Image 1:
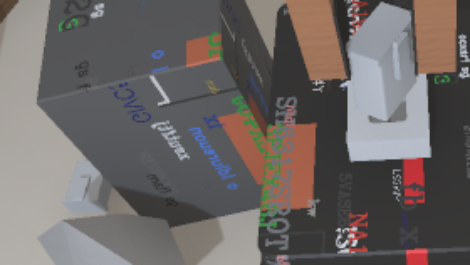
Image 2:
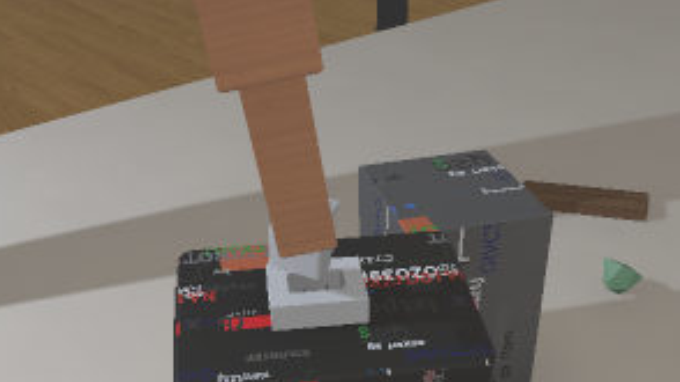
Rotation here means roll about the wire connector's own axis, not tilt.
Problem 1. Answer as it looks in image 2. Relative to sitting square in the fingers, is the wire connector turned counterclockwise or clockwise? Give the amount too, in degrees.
Clockwise, 31°

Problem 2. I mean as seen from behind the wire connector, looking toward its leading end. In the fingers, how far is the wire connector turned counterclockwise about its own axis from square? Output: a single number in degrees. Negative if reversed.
-31
